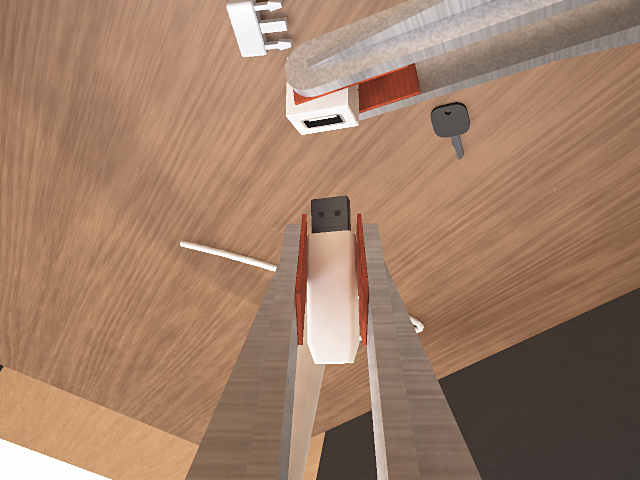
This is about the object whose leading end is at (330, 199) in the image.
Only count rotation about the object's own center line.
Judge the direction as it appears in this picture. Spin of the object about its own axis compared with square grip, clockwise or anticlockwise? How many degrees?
13 degrees anticlockwise
